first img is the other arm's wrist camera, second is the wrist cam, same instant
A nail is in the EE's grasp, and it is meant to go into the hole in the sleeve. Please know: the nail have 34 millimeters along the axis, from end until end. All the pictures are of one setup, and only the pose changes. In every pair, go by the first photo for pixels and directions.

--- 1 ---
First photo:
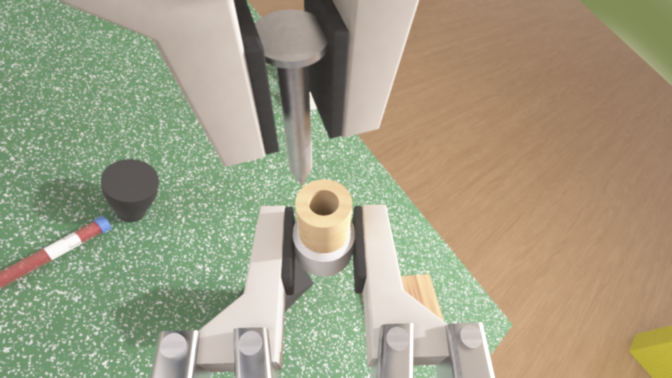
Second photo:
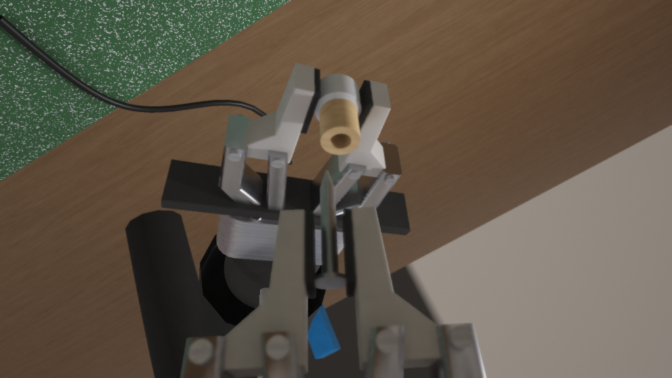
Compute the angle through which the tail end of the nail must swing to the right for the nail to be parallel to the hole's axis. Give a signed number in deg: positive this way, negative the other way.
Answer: 0
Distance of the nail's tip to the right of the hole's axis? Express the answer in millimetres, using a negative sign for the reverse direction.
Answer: -4
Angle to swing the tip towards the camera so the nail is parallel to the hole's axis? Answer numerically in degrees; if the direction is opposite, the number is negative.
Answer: +4
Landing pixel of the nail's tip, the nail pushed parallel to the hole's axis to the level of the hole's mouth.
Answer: (304, 212)
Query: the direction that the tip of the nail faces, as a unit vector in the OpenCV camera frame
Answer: [-0.05, 0.51, 0.86]

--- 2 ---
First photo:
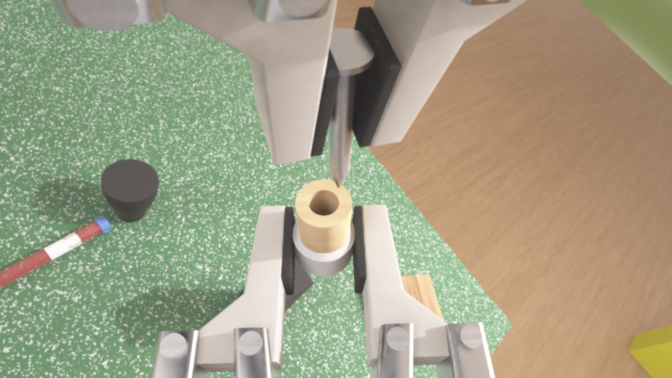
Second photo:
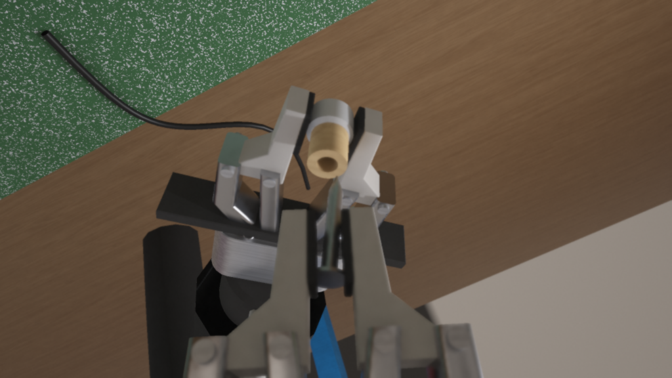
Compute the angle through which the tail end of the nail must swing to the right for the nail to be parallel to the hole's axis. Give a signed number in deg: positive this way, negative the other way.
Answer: +1
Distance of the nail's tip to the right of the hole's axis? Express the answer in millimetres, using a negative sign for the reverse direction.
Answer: +3
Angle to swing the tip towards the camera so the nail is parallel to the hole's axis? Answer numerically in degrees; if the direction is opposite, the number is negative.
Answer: 0
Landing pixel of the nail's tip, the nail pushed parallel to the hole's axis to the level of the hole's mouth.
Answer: (338, 199)
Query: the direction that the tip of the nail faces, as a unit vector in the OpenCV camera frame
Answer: [-0.03, 0.56, 0.83]

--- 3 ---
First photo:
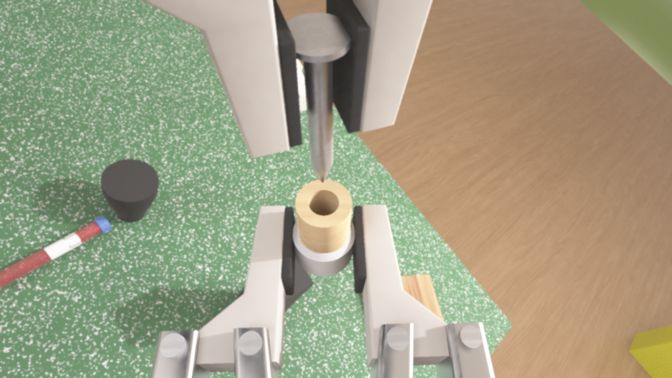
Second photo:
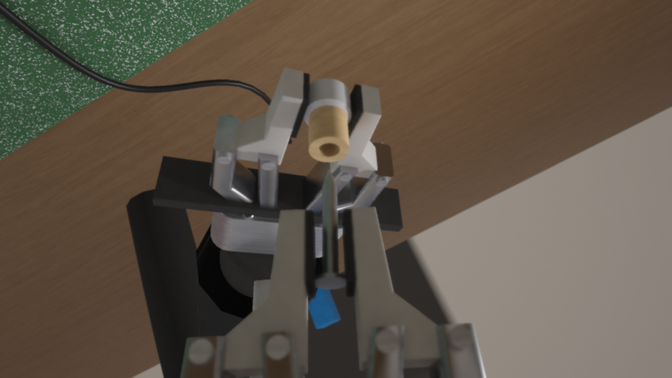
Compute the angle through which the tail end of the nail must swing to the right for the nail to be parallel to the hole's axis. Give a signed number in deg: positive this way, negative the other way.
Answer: +1
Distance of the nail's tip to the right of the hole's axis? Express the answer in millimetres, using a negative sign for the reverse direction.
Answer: 0
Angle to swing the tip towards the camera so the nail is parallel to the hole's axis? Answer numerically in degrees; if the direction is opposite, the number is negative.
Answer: +1
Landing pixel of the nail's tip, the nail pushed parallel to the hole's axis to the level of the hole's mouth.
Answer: (322, 201)
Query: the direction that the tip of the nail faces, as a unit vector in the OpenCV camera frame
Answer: [-0.02, 0.55, 0.83]

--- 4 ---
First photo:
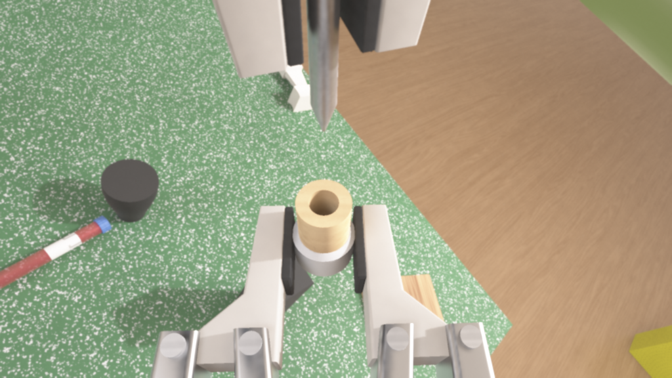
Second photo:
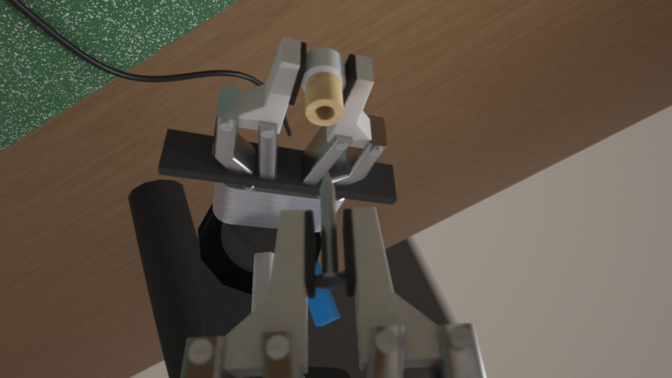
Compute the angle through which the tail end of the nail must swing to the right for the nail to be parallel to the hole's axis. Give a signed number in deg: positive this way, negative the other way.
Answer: 0
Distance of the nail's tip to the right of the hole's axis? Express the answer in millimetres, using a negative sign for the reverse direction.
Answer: 0
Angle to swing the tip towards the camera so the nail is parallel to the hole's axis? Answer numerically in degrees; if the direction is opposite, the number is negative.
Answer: 0
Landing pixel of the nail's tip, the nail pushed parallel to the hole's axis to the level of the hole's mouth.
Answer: (323, 202)
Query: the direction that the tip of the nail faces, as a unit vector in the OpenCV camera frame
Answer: [-0.04, 0.57, 0.82]

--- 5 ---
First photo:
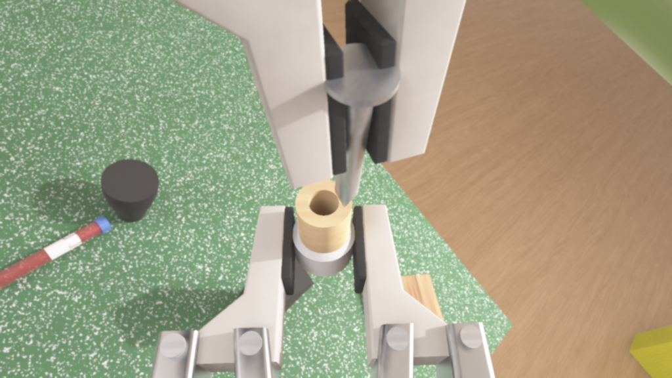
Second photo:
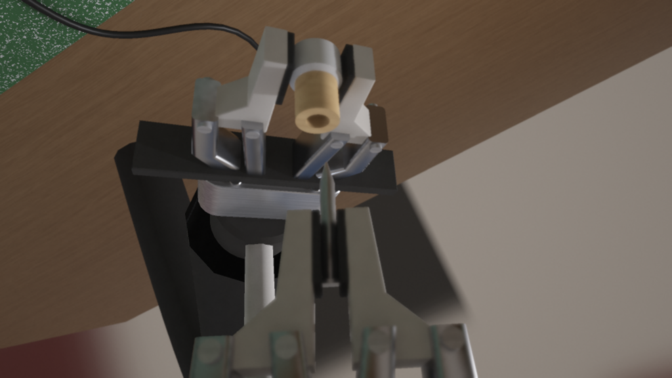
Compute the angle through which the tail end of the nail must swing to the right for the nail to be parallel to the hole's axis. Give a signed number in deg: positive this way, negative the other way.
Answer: -1
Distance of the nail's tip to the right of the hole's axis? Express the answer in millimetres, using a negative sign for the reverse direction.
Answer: +4
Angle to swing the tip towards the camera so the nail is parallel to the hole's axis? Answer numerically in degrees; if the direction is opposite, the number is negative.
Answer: +5
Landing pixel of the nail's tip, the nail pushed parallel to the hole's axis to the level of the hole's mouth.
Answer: (342, 228)
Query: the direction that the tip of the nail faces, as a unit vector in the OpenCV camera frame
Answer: [-0.06, 0.49, 0.87]

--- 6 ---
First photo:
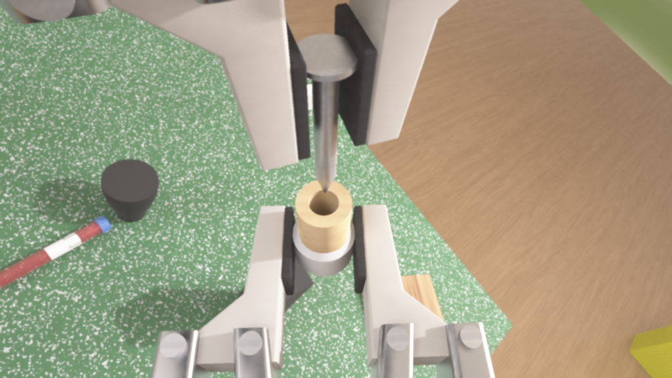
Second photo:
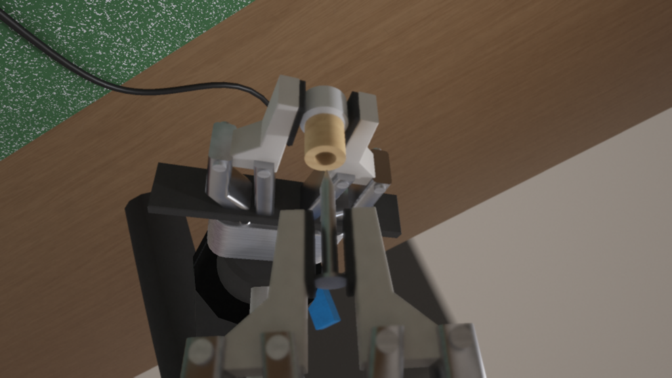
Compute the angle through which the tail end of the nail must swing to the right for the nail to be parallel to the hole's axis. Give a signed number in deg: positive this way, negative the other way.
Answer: 0
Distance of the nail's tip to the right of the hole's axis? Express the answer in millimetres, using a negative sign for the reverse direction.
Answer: 0
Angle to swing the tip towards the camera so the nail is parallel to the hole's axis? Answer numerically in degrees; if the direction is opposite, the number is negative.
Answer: 0
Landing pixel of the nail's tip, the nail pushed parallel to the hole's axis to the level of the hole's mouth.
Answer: (325, 202)
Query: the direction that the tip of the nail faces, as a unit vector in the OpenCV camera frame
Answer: [-0.04, 0.57, 0.82]
